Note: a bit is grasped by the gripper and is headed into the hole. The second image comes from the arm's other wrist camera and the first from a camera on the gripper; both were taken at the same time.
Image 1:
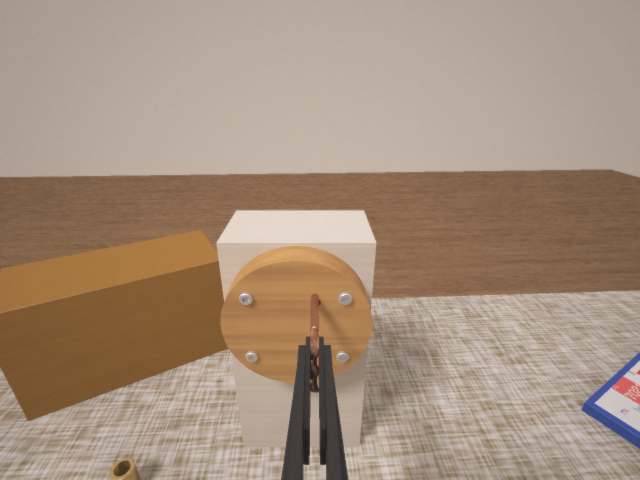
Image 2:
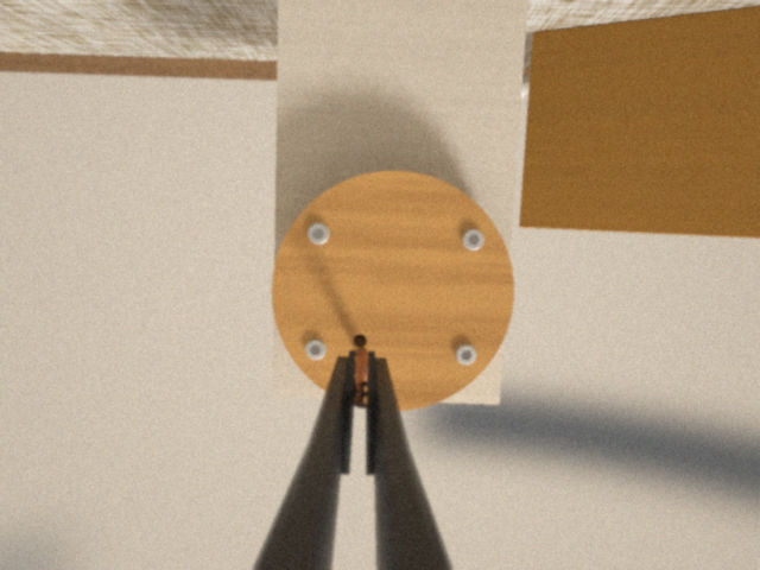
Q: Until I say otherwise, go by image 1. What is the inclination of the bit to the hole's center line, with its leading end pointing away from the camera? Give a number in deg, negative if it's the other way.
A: -1

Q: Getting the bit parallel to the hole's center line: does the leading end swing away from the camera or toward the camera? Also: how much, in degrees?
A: 1 deg away

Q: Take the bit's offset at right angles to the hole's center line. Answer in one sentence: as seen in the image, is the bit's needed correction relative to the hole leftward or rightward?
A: Its needed correction is rightward.

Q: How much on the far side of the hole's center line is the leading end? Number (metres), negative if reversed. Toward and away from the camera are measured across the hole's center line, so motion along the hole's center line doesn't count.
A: -0.0036

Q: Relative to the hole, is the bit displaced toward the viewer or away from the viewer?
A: Toward the viewer
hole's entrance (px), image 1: [316, 302]
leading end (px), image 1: [314, 296]
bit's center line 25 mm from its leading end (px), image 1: [314, 334]
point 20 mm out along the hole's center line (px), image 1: [316, 331]
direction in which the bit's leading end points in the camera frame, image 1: [0.00, -0.43, 0.90]
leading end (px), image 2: [362, 352]
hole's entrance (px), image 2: [359, 340]
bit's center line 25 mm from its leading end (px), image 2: [361, 373]
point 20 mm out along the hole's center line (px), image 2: [359, 357]
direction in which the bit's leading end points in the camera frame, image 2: [-0.02, -0.12, 0.99]
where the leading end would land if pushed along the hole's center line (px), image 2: [362, 352]
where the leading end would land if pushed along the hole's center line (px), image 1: [314, 296]

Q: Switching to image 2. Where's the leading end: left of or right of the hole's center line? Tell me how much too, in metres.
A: 0.0007 m right

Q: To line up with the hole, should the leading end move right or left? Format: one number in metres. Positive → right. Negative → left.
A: -0.0007
